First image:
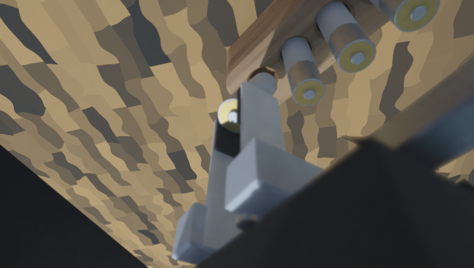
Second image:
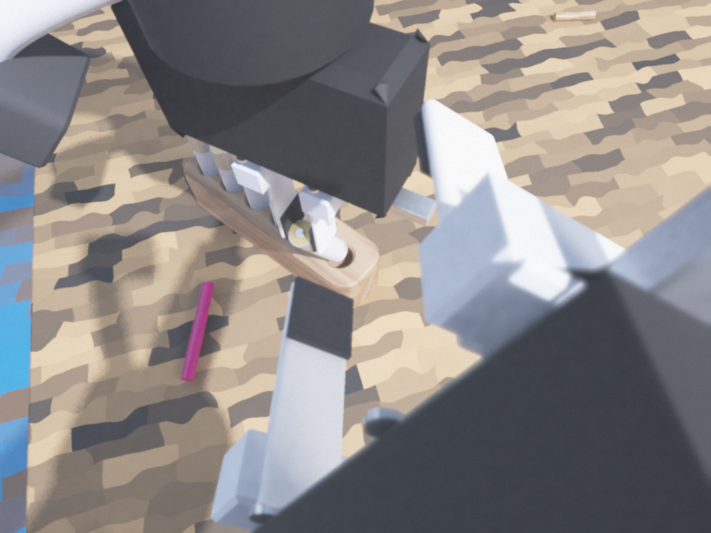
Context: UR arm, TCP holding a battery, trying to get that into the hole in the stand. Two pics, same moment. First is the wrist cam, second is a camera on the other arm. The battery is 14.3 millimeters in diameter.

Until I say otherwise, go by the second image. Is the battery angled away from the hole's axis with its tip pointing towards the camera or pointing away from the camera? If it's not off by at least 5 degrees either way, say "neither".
away
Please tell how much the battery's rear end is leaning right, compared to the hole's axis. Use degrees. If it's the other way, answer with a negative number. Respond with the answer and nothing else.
-20
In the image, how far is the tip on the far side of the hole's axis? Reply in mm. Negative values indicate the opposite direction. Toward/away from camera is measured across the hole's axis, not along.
-1
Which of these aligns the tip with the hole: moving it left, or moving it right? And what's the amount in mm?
2 mm right
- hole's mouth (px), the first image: [264, 81]
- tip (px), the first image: [264, 85]
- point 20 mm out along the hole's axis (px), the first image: [267, 103]
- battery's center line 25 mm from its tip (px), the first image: [251, 98]
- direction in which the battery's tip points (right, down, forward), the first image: [0.33, -0.40, 0.85]
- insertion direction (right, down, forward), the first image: [0.01, -0.71, 0.71]
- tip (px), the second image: [336, 250]
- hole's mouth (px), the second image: [339, 254]
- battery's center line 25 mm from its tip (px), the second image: [319, 242]
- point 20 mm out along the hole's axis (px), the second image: [338, 237]
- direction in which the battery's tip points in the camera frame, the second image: [0.32, 0.13, 0.94]
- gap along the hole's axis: 7 mm
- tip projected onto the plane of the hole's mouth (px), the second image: [336, 256]
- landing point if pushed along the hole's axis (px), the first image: [263, 78]
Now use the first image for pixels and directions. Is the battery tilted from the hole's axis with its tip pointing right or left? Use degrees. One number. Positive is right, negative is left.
15
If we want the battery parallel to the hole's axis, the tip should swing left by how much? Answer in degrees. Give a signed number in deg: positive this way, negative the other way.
15
